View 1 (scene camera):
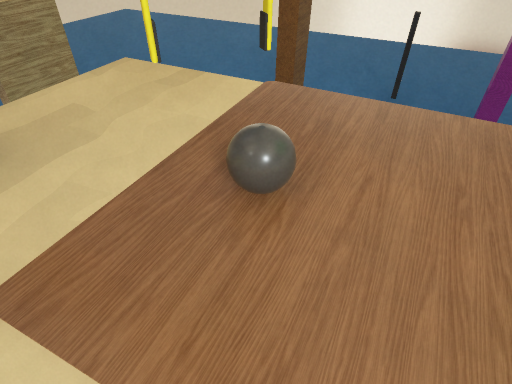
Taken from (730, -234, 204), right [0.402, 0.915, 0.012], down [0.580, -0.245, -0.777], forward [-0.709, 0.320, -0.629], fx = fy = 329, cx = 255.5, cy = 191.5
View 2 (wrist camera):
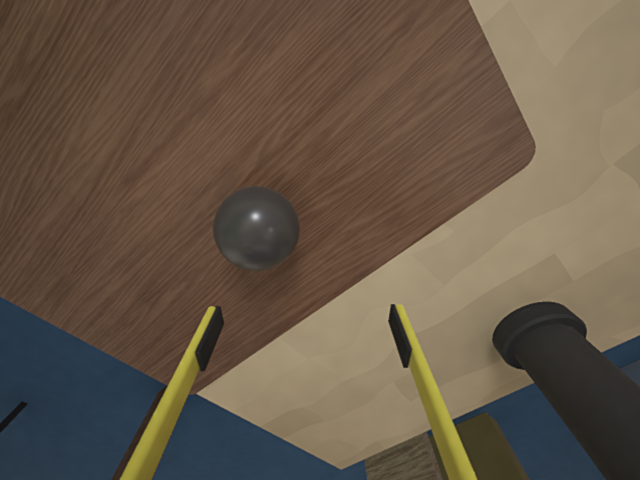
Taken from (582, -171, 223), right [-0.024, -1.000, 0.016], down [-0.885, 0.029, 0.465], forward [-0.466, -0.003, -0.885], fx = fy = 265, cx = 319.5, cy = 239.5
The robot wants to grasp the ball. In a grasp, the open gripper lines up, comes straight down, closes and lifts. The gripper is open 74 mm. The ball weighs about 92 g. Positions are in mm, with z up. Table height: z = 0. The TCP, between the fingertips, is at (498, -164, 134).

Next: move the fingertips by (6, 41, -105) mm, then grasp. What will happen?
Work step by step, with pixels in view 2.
Open fingertips: (210, 214) and (304, 213)
Their height above the table: 29 mm
Way in: clear.
The fingers overlap it by 36 mm from their tips.
Width at the pads: 64 mm
Once gripped, the pads press on it about 10° from head-on.
Weight: about 92 g
Center of mass: (257, 228), 12 mm horizontally from the middle of where it's gripped
The pads can hold that.
Answer: It's held firmly, and lifts cleanly.

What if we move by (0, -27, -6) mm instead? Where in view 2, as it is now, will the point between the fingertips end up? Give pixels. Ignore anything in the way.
(365, 301)

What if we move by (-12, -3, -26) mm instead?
(313, 296)
